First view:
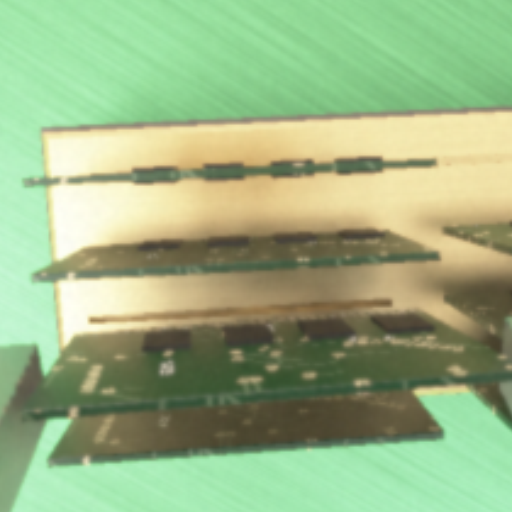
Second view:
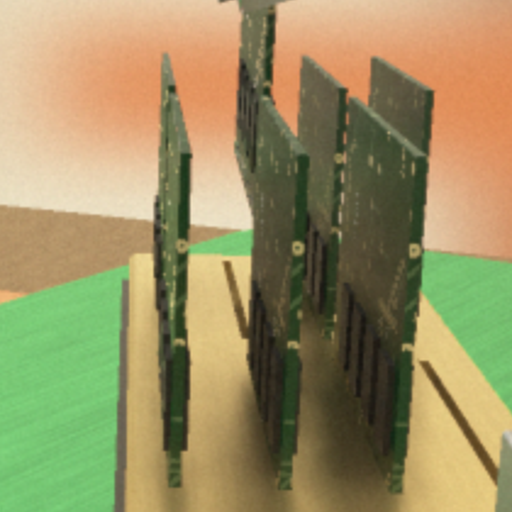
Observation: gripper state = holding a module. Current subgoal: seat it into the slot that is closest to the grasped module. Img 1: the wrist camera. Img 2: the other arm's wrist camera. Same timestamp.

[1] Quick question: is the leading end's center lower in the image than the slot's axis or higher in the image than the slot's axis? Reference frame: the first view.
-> Higher
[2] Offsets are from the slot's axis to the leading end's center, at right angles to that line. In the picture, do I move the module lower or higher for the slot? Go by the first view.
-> Move it lower in the picture.
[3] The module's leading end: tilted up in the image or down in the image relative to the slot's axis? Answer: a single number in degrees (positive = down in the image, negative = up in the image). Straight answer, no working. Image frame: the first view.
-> 0.4
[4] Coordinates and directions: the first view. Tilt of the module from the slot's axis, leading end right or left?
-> Left
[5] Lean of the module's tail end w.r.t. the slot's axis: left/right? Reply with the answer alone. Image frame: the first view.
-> Right
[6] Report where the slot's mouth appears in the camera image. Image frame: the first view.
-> (241, 311)
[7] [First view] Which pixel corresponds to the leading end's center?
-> (251, 323)
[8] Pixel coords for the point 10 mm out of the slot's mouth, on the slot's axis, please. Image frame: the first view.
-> (242, 319)
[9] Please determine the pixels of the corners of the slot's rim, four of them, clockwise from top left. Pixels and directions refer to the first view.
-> (91, 315), (387, 298), (387, 306), (92, 324)
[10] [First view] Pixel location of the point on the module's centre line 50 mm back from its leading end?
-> (280, 387)
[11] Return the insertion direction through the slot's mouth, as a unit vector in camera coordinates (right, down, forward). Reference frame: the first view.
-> [-0.07, -0.12, 0.99]
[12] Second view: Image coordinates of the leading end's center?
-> (247, 187)
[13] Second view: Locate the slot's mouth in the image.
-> (235, 295)
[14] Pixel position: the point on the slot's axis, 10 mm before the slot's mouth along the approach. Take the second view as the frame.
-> (237, 249)
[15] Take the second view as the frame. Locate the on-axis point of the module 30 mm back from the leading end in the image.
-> (255, 42)
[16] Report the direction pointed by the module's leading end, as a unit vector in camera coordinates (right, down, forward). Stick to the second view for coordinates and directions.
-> [-0.01, 0.94, 0.33]
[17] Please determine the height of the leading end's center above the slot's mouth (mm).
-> 24 mm
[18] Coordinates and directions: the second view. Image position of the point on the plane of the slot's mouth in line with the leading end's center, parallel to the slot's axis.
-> (242, 297)
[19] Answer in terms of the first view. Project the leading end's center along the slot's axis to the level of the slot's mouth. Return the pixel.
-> (249, 304)
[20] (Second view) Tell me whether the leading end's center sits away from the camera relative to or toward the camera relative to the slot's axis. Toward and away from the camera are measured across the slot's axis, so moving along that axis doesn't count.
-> Toward
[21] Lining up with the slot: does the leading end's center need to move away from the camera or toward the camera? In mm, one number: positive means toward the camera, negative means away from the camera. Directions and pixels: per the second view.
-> -2
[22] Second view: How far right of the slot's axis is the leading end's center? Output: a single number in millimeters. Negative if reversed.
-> 2
